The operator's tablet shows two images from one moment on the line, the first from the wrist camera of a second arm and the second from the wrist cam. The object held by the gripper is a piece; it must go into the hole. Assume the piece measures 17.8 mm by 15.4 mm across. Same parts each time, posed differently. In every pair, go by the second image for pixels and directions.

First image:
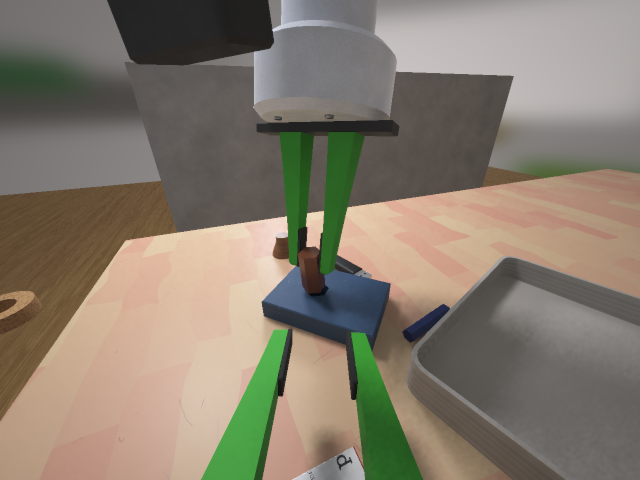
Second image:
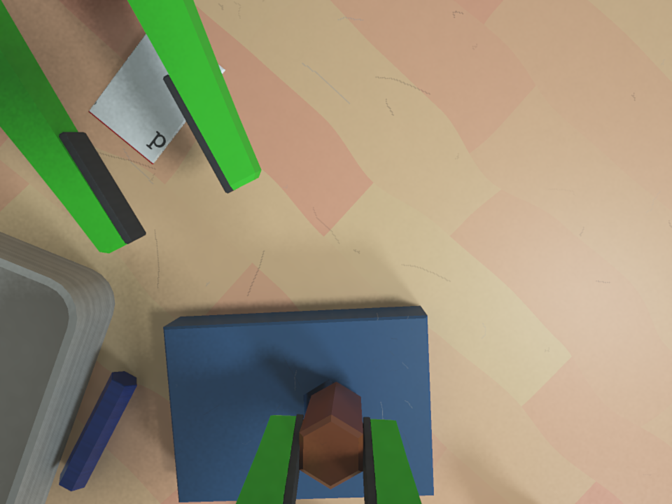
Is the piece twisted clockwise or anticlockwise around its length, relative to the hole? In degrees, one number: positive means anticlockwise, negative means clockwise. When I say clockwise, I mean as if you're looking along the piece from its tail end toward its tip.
-3
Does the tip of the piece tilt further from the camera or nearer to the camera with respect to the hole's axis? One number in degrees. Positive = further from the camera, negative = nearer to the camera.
7

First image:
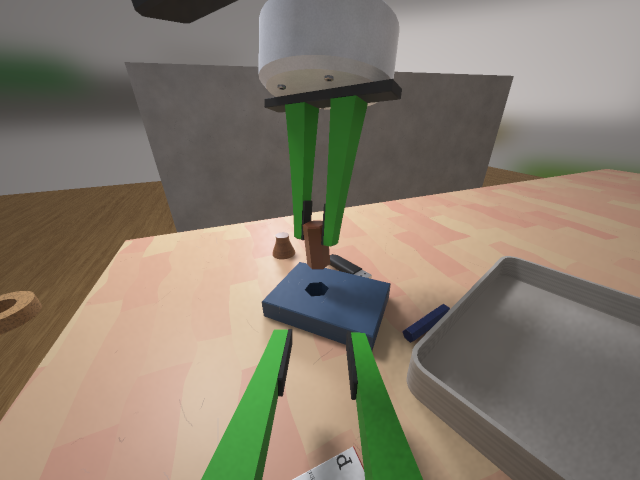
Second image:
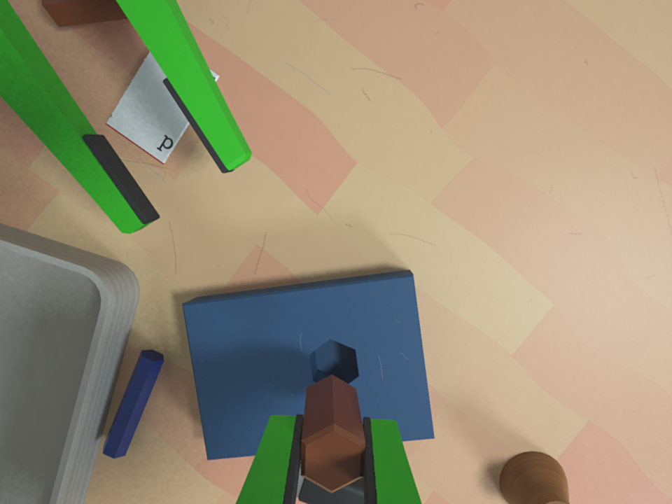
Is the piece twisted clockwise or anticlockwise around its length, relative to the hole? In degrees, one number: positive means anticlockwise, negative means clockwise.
-10
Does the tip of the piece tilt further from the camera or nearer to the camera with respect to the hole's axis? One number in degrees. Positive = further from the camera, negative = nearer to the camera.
0

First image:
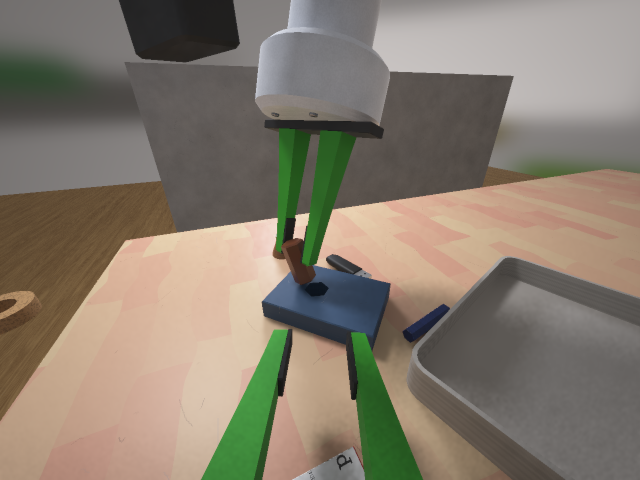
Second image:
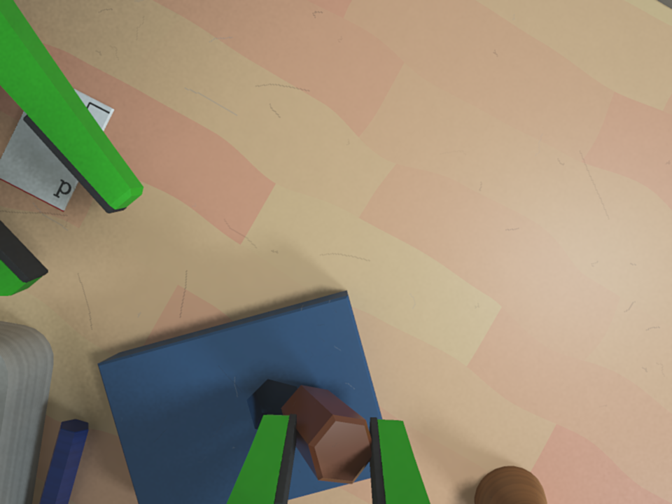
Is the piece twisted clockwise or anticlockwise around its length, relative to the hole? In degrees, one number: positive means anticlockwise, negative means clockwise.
0
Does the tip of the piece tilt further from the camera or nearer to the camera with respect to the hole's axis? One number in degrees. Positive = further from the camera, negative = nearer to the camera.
10

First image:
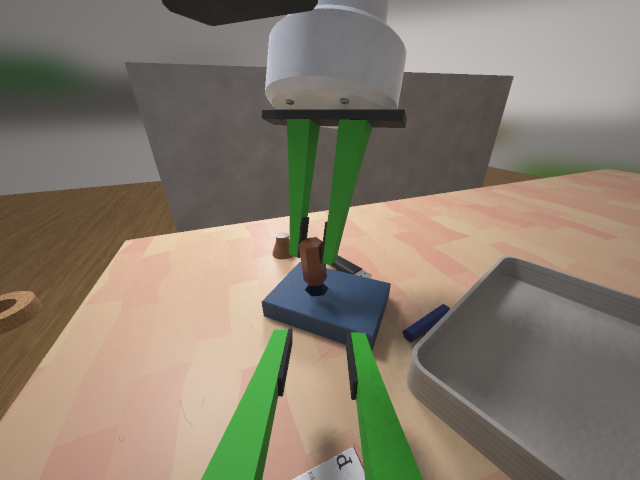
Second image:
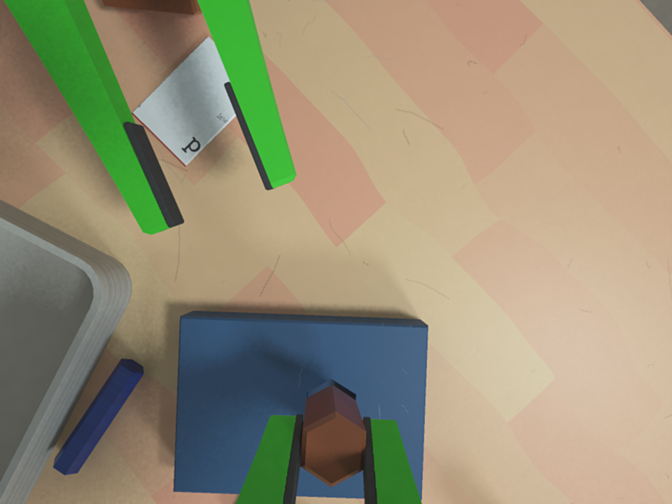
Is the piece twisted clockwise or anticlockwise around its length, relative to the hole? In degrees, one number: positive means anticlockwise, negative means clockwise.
-1
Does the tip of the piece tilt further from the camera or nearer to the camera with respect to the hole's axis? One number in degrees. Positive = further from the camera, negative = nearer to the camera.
5
